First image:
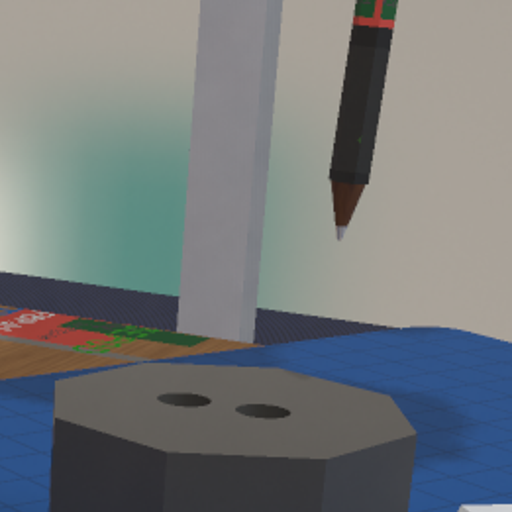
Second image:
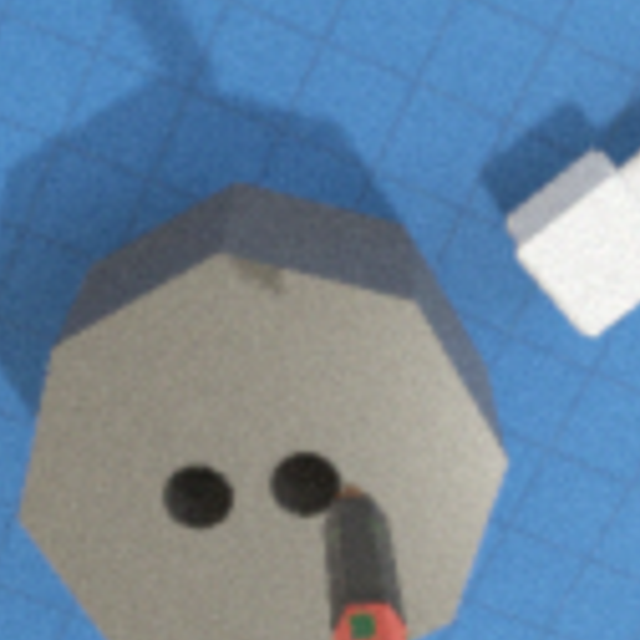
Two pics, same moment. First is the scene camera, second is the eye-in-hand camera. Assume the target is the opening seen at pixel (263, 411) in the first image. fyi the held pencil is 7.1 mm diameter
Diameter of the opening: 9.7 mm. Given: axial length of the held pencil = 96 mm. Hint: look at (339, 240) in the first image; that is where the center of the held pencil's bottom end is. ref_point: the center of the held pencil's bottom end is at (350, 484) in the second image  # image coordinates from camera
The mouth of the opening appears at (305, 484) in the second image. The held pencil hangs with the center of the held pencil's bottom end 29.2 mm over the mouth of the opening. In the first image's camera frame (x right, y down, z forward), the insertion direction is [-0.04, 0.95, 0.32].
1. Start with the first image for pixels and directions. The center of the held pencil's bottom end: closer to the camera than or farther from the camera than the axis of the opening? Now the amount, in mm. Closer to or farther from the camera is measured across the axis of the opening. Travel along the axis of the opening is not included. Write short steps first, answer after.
The first image: leading end at (339, 240), opening at (263, 411)
The second image: leading end at (350, 484), opening at (305, 484)
Let g be the gap along the axis, d the offset away from the first image's camera, and s the offset to the right in the first image
s ≈ 10.3 mm
In the first image it looks 30.9 mm out along the axis: 0.97 g + 0.25 d = 30.9
In the second image it looks -0.2 mm out along the axis: 0.43 g - 0.83 d - 0.36 s = -0.2
Solving: g = 29.1 mm, d = 10.8 mm
So: 10.8 mm farther
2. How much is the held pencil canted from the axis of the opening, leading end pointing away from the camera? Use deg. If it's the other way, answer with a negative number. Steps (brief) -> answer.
If it were straight, the held pencil would be seen about 81° from end-on
It's seen about 83° from end-on
Its rear end leans 83 - 81 = 2° farther from the camera, so its leading end points closer to the camera
So: -2
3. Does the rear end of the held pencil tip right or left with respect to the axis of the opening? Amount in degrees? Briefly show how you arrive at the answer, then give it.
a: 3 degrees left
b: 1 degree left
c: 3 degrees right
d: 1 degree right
Leading end at (339, 240)
30 mm back along its center line: (366, 65)
If it were straight, that would be at (356, 64)
The difference has a component of 10.1 px right
At about 5.97 px/mm, that's 10.1 / 5.97 = 1.7 mm
Its rear end leans asin(1.7 / 30) = 3° that way, so its leading end points left
So: c
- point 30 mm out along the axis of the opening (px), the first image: (278, 241)
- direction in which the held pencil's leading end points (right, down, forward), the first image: [-0.10, 0.95, 0.30]
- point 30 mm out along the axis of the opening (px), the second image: (301, 594)
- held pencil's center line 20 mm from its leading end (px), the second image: (360, 559)
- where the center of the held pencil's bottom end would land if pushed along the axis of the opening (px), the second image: (349, 388)
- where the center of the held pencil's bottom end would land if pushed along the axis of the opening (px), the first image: (322, 401)
